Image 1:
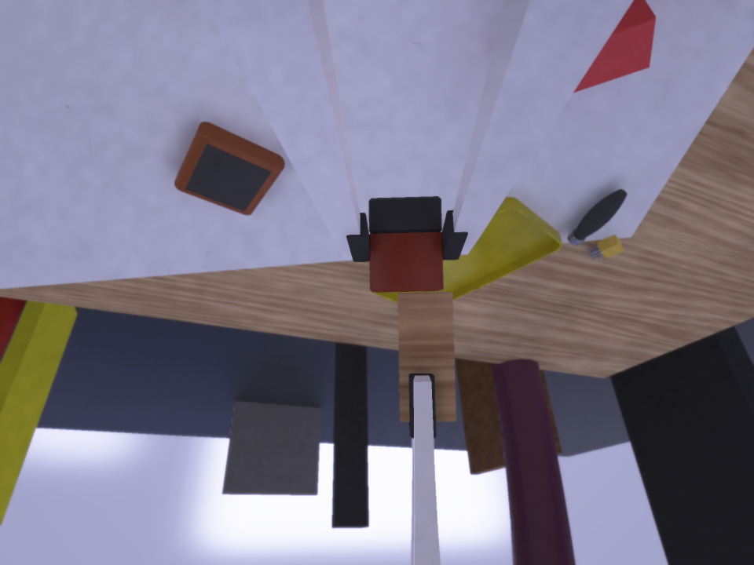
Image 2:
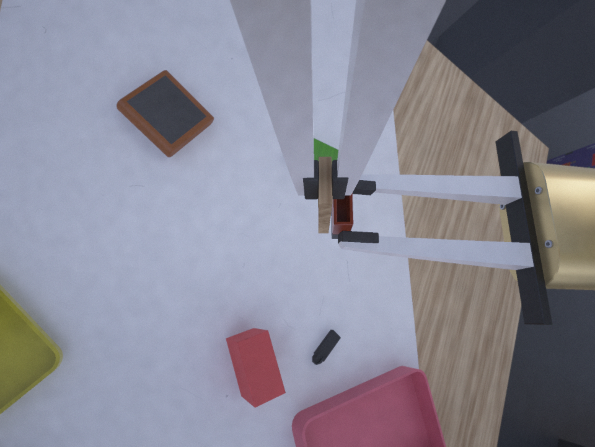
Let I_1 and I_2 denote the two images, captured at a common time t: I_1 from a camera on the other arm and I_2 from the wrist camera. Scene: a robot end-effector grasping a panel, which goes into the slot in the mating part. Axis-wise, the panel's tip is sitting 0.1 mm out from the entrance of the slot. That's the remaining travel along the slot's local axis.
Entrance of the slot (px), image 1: (406,291)
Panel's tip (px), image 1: (424,292)
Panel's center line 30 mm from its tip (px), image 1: (426,371)
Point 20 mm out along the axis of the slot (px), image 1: (407,346)
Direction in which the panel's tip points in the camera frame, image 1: [-0.02, -1.00, 0.07]
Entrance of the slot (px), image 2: (343,202)
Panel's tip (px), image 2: (323,214)
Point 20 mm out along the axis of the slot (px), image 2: (346,188)
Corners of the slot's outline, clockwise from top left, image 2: (336,183), (349,183), (350,221), (337,221)
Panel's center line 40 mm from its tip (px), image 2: (324,187)
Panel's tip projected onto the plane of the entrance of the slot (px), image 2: (323,214)
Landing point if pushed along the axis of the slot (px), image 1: (424,292)
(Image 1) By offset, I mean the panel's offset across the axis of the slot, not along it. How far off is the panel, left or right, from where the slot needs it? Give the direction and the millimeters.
6.8 mm right
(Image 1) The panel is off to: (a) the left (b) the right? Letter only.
b
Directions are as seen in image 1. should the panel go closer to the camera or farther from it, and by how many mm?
closer to the camera, 11.3 mm
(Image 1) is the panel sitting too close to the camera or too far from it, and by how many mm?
too far from the camera, 11.3 mm
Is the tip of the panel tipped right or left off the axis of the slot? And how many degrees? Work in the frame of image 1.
0°
